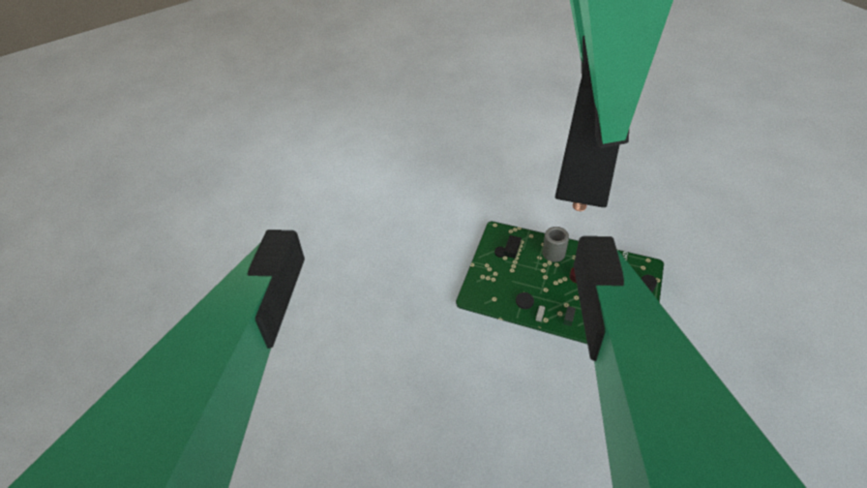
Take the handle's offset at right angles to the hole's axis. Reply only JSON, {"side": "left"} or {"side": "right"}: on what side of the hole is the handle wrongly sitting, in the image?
{"side": "right"}
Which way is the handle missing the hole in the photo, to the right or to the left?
It's missing it to the right.
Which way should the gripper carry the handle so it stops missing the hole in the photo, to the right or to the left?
It should carry it to the left.
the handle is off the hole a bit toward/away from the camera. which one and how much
away, 9.5 mm
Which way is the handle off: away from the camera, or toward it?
away
